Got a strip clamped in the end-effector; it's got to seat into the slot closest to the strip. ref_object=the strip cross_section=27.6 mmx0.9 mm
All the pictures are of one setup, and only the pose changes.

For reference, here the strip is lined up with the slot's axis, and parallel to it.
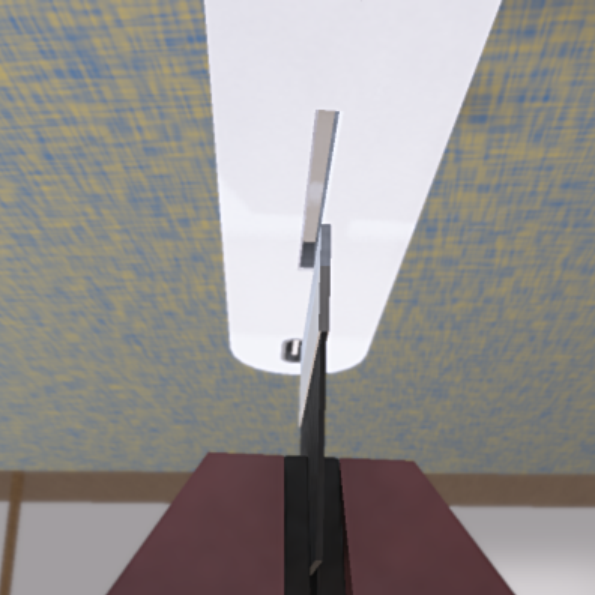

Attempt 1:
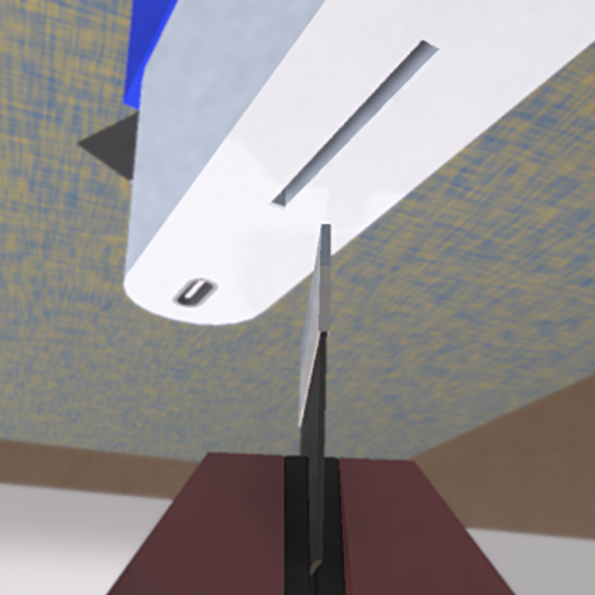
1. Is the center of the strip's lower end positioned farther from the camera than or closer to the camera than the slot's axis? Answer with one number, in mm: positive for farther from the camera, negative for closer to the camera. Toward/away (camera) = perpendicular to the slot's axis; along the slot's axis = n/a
4.4

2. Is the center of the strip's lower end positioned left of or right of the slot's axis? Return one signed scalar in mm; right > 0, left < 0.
-2.7

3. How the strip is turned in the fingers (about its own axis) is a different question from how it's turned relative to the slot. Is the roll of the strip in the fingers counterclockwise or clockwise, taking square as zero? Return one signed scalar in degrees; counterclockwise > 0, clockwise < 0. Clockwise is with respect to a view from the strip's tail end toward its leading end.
0

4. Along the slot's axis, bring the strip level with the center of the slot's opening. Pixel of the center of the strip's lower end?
(317, 166)

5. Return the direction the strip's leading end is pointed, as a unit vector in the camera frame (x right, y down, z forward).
[0.03, -0.97, 0.24]

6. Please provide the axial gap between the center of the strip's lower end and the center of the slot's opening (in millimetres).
15.6

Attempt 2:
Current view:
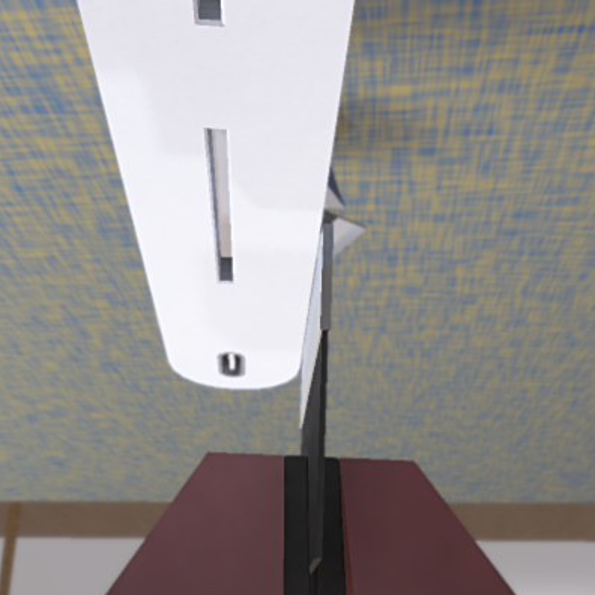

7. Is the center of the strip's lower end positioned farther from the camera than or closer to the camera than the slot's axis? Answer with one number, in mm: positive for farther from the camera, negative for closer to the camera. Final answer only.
-5.4

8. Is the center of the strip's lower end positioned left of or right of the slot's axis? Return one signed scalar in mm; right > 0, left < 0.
10.6

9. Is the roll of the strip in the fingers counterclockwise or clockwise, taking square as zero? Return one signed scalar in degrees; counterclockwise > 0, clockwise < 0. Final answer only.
0

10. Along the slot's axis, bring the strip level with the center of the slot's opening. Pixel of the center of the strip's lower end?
(317, 195)

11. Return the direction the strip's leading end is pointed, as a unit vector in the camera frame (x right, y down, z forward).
[0.04, -0.97, 0.25]

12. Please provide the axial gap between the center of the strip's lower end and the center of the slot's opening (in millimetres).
12.5

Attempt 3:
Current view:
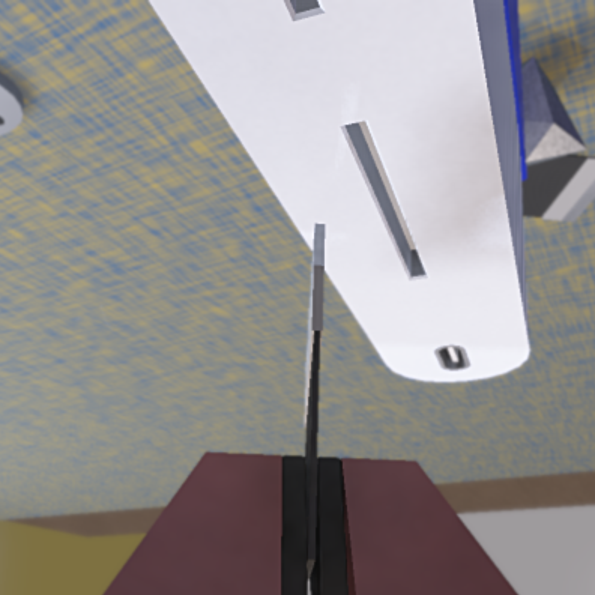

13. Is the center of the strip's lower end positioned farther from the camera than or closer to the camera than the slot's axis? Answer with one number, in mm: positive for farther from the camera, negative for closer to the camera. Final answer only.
1.5

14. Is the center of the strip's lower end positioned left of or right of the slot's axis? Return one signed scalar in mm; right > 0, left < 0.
-8.0

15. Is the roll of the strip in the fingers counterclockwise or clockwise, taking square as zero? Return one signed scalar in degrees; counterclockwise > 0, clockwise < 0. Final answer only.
2

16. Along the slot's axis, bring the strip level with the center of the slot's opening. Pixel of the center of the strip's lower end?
(316, 223)

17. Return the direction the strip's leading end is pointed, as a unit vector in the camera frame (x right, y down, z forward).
[0.03, -0.97, 0.24]

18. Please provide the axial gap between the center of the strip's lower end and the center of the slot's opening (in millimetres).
8.7

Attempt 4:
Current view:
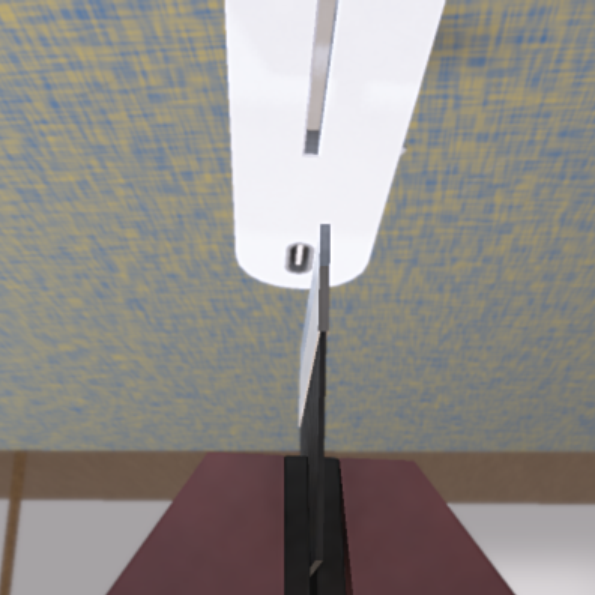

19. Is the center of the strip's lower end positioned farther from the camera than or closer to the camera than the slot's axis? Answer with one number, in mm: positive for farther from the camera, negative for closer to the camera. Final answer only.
0.4

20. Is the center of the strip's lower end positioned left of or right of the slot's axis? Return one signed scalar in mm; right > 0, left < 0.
-0.3

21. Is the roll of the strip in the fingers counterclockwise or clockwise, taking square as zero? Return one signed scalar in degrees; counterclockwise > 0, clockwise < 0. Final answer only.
0

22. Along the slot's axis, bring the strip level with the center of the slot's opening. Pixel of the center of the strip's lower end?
(318, 77)

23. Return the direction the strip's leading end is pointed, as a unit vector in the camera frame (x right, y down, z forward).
[0.02, -0.97, 0.23]

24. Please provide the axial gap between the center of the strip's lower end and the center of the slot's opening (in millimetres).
27.0

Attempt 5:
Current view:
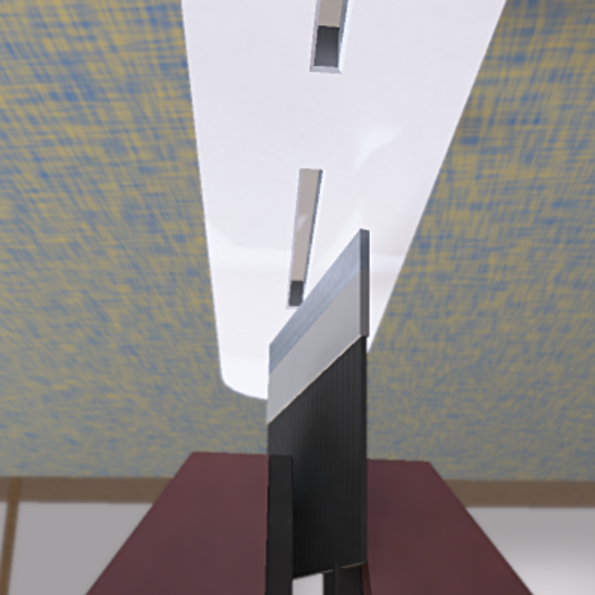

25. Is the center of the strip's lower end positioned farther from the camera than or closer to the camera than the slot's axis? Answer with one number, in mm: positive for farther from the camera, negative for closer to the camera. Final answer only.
-2.8

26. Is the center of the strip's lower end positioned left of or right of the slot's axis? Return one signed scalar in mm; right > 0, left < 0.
1.1

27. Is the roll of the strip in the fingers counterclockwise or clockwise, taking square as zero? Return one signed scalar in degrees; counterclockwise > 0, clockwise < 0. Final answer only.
-16

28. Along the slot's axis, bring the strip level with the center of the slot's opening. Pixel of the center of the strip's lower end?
(312, 237)

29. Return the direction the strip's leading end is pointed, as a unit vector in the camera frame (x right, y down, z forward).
[0.02, -0.97, 0.23]

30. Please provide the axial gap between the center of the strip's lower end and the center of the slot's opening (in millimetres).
6.8

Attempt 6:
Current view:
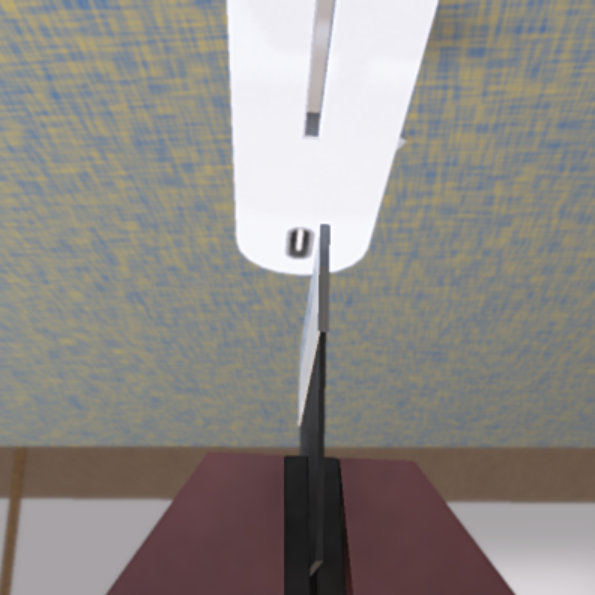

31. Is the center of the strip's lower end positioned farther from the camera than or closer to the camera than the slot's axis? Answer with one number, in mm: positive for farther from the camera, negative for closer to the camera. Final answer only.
0.2

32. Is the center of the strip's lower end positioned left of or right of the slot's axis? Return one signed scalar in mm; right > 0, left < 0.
-0.3

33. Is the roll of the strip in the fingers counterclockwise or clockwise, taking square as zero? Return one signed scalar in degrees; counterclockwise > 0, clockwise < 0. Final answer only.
0

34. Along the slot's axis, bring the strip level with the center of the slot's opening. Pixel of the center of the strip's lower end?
(318, 55)

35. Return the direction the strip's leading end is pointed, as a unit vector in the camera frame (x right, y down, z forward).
[0.02, -0.97, 0.23]

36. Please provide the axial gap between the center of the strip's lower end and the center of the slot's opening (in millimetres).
29.8

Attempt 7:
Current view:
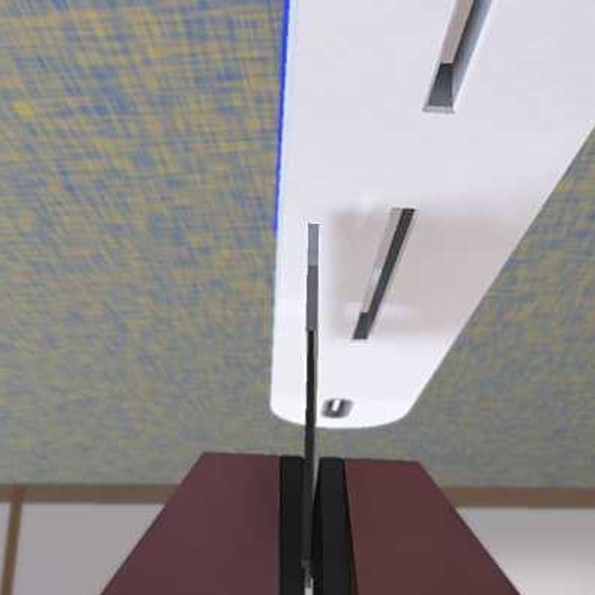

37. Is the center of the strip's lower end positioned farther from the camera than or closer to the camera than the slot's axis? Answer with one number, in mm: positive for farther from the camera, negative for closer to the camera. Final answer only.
-0.5

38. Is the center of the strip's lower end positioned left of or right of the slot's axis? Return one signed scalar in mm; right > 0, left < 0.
-6.7

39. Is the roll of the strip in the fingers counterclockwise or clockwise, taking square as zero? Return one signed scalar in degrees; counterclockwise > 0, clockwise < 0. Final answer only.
5

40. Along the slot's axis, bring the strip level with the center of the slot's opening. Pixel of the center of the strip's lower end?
(314, 285)

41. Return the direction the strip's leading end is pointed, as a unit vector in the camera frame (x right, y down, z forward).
[0.03, -0.97, 0.24]

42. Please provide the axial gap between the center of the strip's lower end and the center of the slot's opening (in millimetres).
1.3
